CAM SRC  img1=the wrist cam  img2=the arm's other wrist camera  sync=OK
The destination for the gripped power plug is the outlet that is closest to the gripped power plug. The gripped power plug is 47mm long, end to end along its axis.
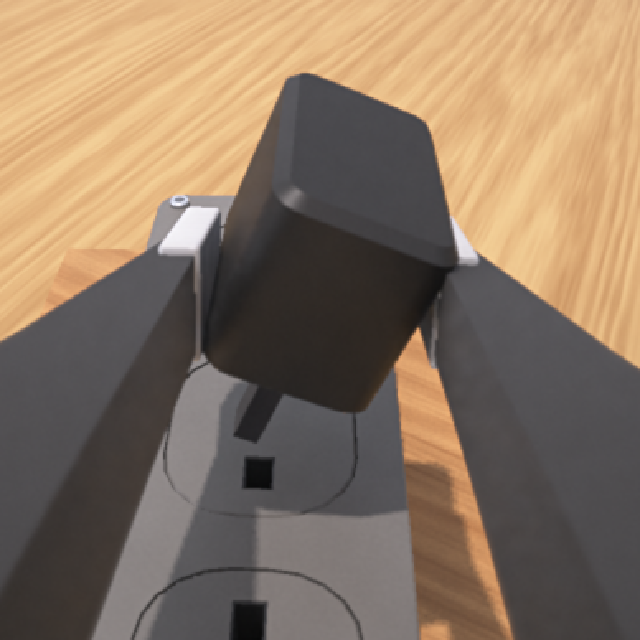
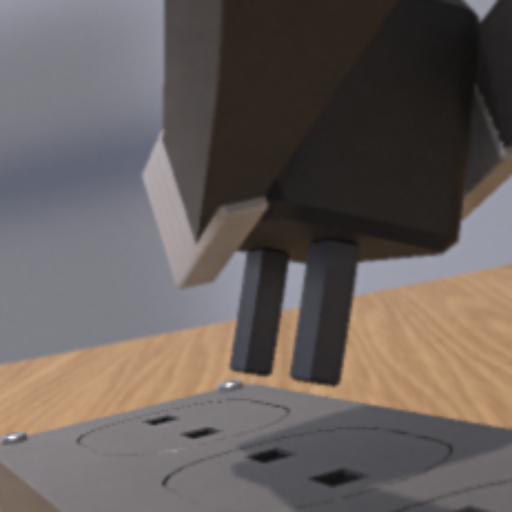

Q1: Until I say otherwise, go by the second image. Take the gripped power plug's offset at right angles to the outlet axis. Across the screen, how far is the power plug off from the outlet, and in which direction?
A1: 1.0 mm to the left
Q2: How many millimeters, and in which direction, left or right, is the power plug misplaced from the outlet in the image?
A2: 1.0 mm, left
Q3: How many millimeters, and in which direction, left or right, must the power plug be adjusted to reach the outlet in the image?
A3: 1.0 mm, right
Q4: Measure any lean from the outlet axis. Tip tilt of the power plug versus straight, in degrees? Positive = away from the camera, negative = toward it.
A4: -8.5°
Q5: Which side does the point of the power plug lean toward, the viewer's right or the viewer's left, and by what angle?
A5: The viewer's left, 19.8°
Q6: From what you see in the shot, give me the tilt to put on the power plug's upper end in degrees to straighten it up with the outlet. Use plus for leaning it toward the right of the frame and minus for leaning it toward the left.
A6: -19.8°
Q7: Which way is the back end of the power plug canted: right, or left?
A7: It's canted right.
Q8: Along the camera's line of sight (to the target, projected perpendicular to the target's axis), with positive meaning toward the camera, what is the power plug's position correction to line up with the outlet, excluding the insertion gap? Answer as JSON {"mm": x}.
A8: {"mm": -2.1}
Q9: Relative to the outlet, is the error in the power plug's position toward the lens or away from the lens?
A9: Toward the lens
